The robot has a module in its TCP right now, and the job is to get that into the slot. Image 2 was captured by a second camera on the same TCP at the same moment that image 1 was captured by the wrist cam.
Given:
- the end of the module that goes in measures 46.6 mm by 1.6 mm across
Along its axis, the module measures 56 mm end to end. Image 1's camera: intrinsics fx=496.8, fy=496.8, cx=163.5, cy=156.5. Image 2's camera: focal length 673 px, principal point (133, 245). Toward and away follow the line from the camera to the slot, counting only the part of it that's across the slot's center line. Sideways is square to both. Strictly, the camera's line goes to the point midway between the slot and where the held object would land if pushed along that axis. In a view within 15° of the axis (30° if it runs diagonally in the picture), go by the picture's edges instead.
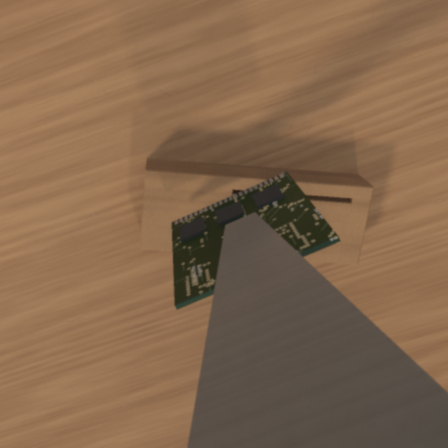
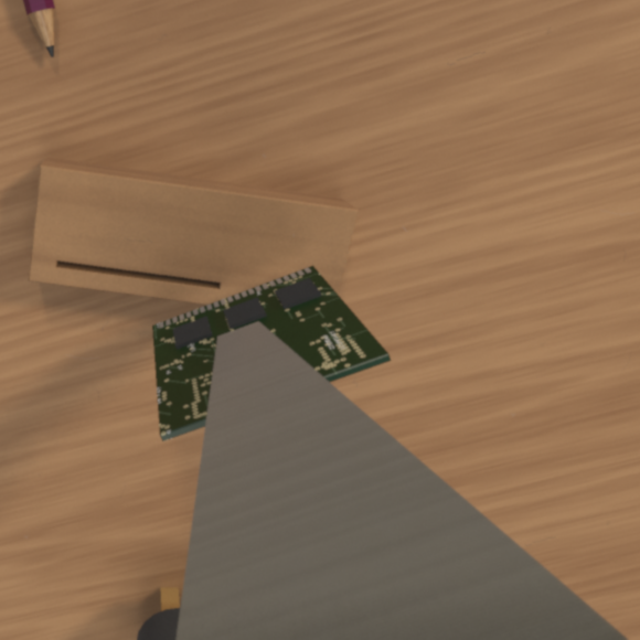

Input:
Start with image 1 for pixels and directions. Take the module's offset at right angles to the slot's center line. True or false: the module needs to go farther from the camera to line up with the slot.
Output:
True

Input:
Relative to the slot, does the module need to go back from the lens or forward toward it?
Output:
Back from the lens, 14.6 mm.

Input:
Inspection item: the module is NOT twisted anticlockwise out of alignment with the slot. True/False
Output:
False

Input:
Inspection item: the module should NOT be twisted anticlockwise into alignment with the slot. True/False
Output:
True
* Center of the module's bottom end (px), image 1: (229, 198)
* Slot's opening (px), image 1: (292, 196)
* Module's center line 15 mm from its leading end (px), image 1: (234, 214)
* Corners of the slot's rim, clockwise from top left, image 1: (233, 189), (352, 198), (351, 203), (232, 194)
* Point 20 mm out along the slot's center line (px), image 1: (306, 216)
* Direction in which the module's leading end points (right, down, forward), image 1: [0.00, -0.27, 0.96]
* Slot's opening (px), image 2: (138, 275)
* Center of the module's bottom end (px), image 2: (232, 298)
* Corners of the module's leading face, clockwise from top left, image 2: (153, 324), (311, 265), (313, 270), (155, 329)
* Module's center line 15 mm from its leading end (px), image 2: (240, 318)
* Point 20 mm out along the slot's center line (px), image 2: (139, 299)
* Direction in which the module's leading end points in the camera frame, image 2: [0.00, -0.27, 0.96]
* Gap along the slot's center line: 8.4 mm
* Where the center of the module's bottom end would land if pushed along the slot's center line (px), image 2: (228, 287)
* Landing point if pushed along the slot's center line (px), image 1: (226, 191)
